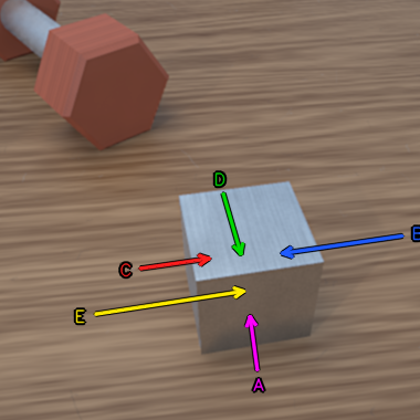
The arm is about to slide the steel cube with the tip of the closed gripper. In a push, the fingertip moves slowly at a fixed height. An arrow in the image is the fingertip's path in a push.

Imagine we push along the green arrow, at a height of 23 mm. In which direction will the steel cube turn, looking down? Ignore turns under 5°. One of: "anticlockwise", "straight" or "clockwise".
straight
